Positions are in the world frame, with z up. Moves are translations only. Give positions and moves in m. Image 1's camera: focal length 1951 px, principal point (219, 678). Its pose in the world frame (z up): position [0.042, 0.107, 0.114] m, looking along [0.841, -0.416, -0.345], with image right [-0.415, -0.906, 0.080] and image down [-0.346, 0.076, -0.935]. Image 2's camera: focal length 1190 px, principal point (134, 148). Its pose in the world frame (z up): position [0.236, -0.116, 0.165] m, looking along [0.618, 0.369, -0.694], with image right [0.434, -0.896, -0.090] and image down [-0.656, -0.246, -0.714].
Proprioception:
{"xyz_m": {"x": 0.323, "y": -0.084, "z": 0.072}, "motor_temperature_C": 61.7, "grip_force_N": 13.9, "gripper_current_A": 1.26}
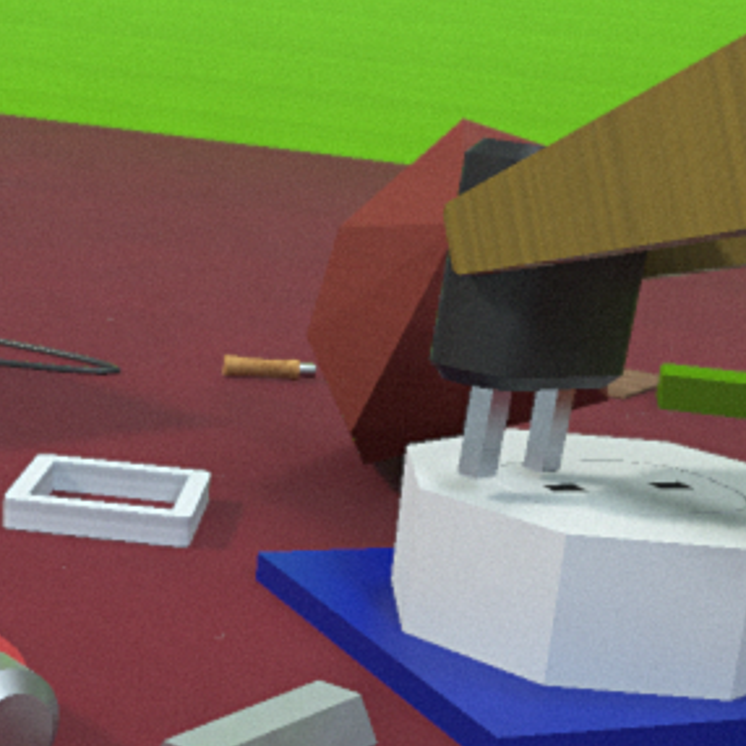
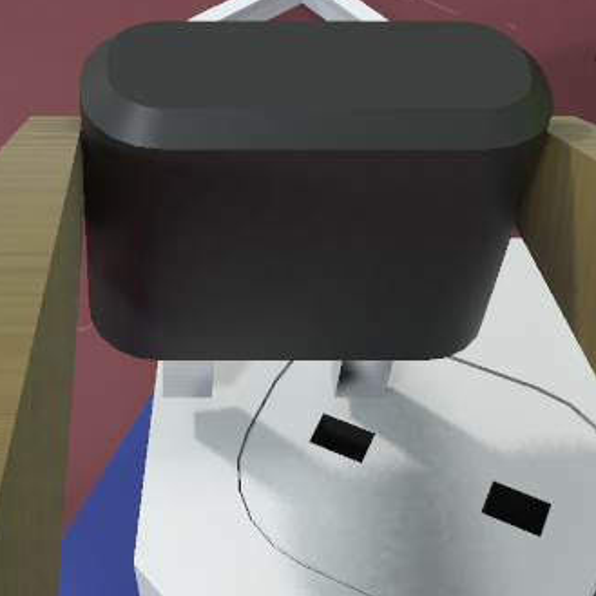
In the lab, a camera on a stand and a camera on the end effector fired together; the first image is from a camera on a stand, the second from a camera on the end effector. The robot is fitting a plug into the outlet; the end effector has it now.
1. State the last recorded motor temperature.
61.7 C
